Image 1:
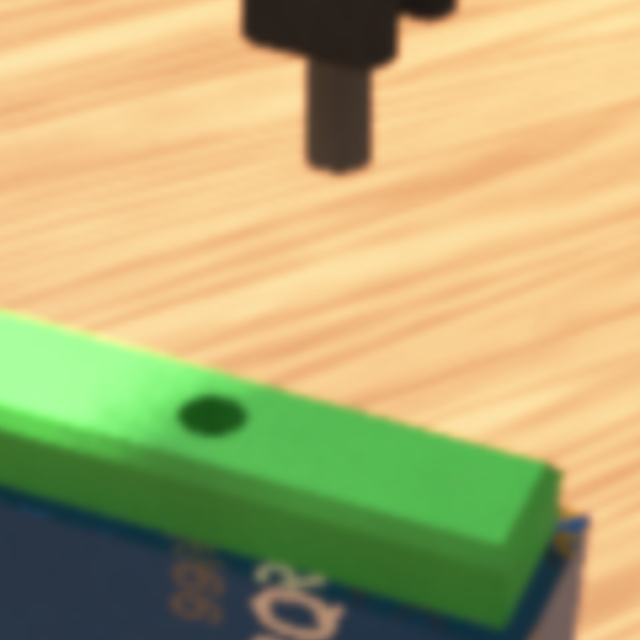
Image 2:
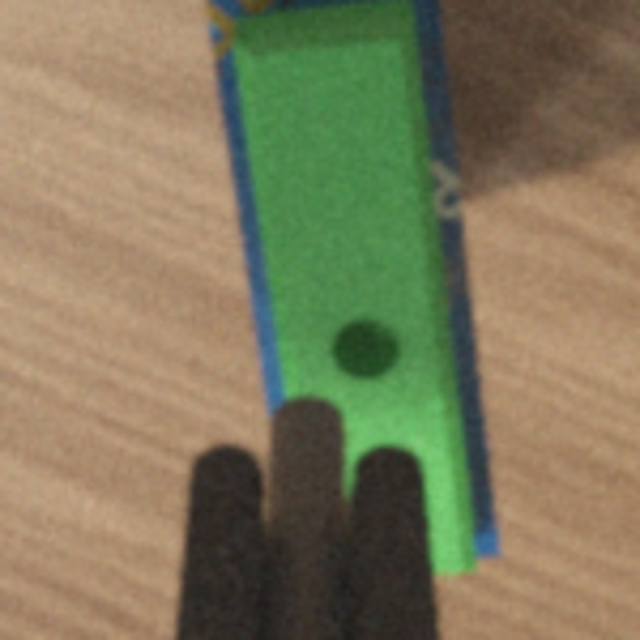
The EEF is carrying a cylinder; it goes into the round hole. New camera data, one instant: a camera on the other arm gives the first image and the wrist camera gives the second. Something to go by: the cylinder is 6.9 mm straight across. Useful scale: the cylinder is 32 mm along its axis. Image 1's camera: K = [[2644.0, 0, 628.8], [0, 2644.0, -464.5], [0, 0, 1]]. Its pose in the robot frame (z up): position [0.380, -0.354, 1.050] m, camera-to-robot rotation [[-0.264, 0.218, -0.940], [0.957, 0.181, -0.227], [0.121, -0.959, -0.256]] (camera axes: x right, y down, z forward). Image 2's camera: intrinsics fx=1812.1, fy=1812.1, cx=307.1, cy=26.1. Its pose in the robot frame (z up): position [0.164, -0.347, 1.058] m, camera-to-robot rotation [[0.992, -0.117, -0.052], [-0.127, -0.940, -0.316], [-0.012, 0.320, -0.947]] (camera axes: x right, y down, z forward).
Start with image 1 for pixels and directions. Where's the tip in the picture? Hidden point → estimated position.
(338, 159)

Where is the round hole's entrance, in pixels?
(212, 415)

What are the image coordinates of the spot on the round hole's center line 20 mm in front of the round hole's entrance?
(228, 242)

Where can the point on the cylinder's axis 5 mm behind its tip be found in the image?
(339, 113)

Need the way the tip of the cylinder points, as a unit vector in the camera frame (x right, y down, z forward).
[-0.04, 0.97, 0.24]

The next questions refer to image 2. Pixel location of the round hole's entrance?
(366, 349)

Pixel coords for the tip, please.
(307, 426)

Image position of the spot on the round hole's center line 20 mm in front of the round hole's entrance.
(369, 453)

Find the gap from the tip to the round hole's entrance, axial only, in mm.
29.4

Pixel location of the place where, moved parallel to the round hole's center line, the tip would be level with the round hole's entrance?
(311, 275)

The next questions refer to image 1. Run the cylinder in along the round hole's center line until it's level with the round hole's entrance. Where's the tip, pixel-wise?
(312, 414)

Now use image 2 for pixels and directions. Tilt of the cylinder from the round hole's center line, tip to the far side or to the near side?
near side

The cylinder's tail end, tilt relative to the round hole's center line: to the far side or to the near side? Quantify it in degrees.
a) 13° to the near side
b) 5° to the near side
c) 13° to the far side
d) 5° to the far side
d

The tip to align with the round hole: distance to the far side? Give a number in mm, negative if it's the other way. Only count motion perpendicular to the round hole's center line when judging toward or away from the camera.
8.6

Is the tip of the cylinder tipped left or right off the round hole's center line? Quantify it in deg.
1° left

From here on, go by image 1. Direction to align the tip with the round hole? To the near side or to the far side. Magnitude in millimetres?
1.2 mm to the near side

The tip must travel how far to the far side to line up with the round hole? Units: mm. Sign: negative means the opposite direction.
-1.2
